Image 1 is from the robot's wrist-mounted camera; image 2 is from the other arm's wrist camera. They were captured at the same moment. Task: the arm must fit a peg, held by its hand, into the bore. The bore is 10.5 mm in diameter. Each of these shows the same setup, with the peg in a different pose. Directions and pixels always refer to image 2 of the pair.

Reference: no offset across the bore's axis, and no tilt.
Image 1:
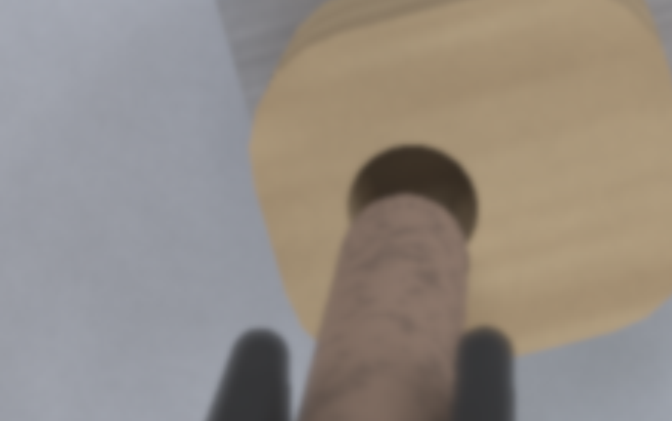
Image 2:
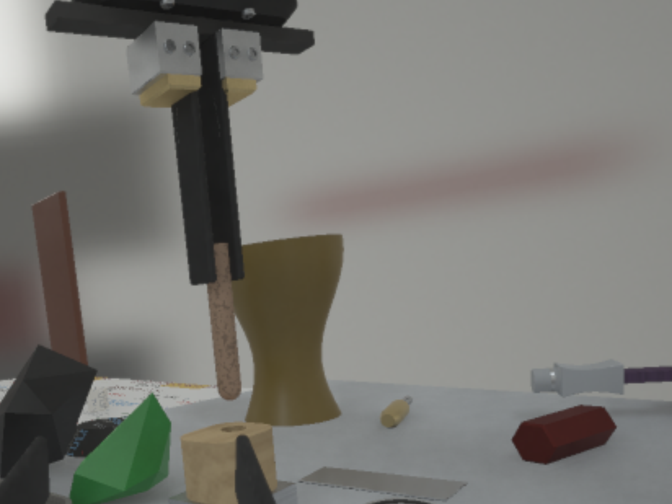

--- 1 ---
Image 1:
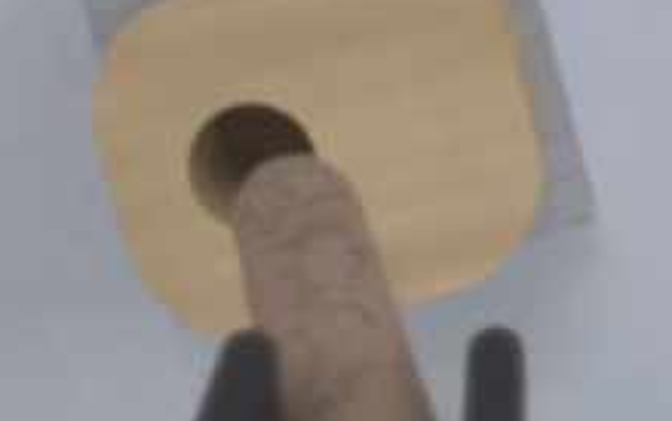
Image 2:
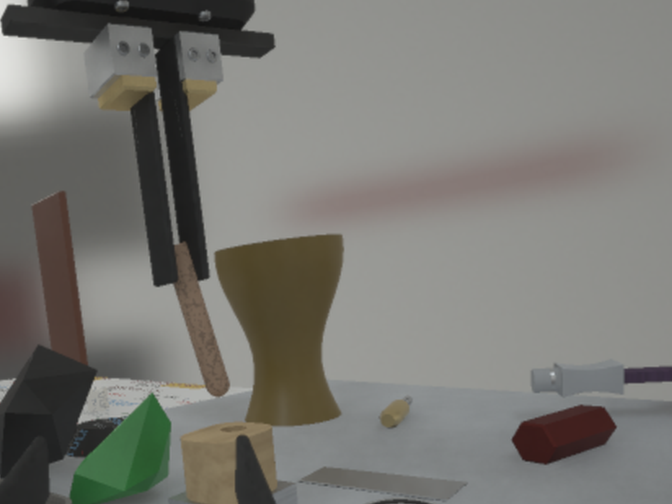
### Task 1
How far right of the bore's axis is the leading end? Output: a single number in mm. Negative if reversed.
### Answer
-3.6

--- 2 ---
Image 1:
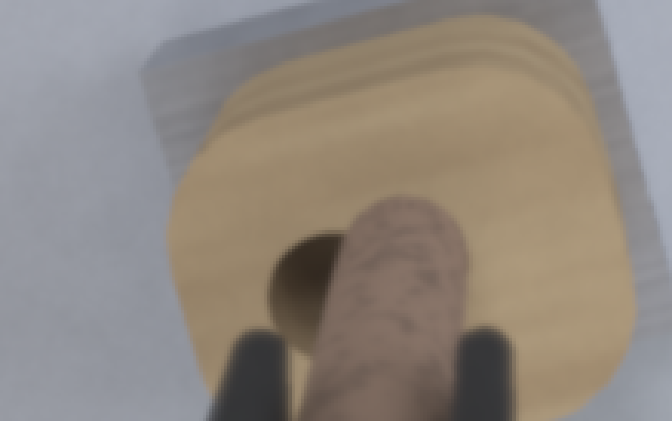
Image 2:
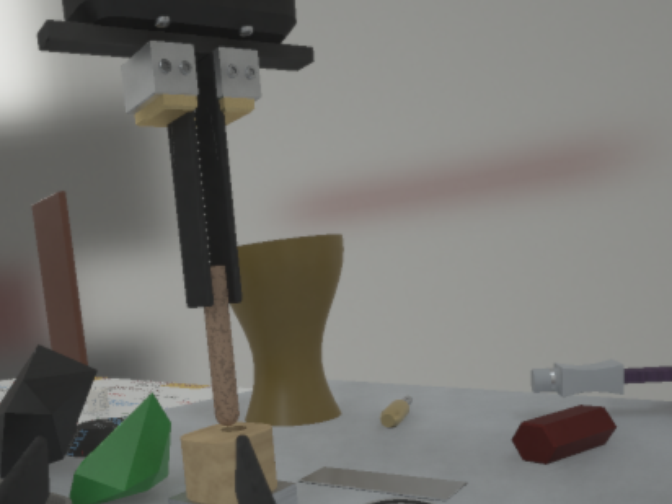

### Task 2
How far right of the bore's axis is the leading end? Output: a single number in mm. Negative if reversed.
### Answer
-1.9

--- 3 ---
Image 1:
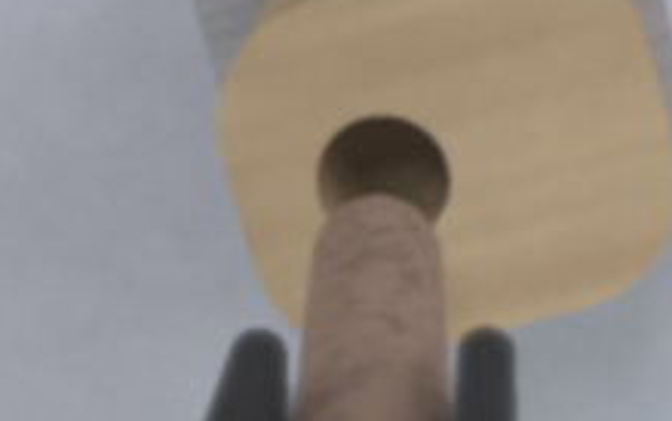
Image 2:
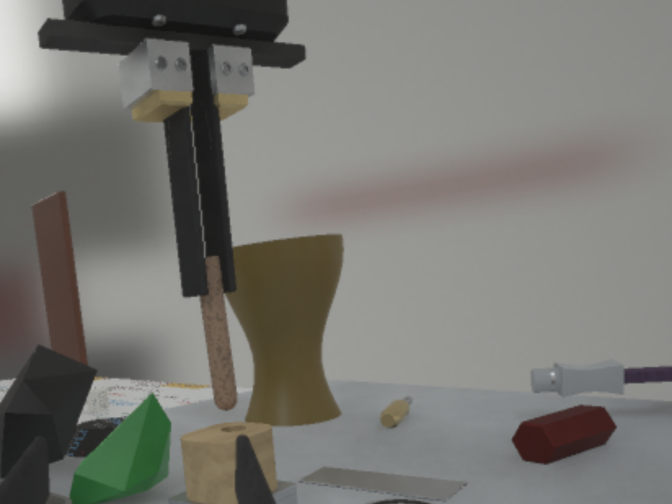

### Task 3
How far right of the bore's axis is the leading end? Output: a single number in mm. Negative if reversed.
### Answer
-1.7
